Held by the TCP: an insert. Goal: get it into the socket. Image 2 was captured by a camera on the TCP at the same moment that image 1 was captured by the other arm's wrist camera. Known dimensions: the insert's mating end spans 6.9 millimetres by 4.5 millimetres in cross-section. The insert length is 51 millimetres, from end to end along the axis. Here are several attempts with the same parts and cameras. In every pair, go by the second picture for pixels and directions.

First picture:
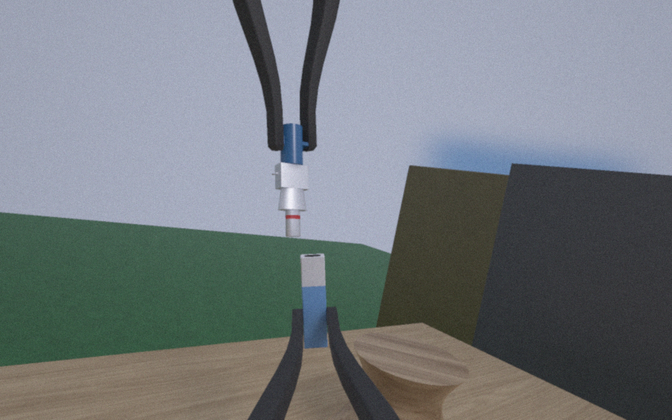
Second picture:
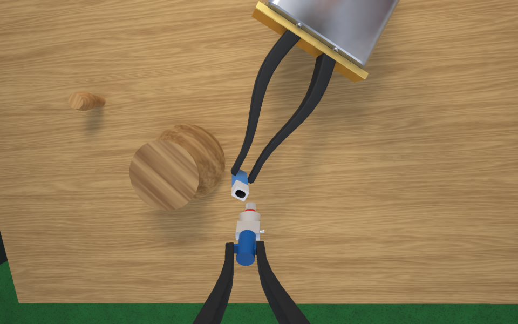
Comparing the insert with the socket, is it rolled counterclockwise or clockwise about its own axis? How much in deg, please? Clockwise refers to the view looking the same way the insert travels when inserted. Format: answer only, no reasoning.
30.8° counterclockwise
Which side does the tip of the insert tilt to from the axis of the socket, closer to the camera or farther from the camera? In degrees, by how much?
8.9° closer
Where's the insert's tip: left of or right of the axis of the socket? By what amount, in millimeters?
6.6 mm right
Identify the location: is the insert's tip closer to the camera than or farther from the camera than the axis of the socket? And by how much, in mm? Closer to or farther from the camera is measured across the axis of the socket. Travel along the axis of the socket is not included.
5.0 mm farther

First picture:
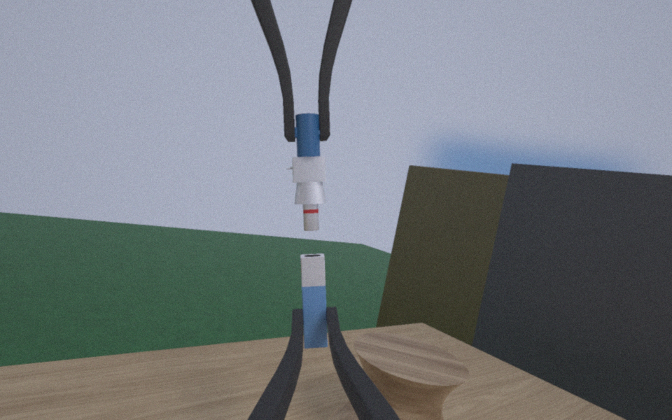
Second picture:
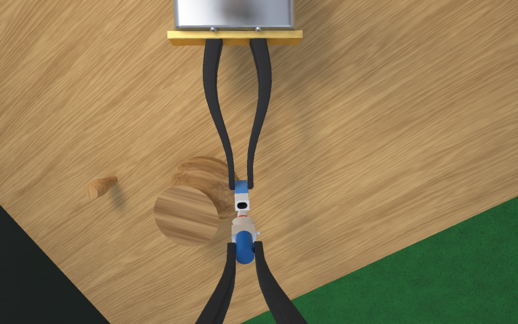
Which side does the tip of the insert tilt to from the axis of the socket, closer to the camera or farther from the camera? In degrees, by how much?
0.0°
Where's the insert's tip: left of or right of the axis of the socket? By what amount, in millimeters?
0.0 mm
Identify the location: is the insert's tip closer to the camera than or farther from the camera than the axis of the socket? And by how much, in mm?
0.0 mm

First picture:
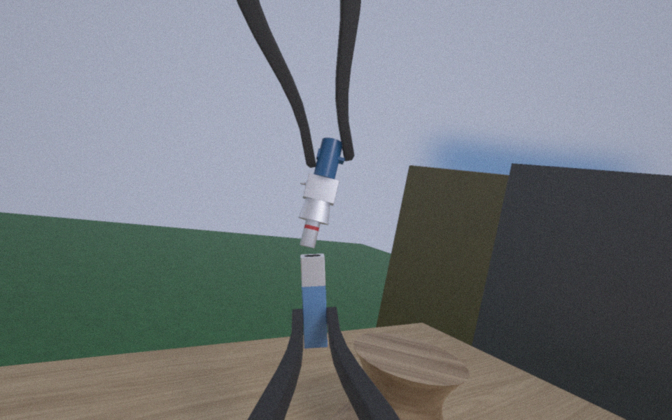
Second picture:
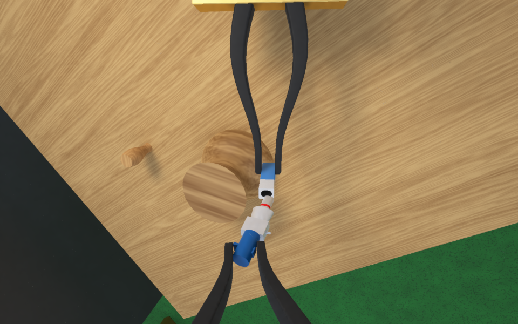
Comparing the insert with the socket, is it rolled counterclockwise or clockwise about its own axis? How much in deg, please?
0.4° clockwise
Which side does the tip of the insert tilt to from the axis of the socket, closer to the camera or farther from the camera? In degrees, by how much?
14.6° closer
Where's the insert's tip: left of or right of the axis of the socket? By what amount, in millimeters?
2.3 mm right
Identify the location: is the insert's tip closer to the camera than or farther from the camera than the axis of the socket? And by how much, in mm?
0.8 mm farther
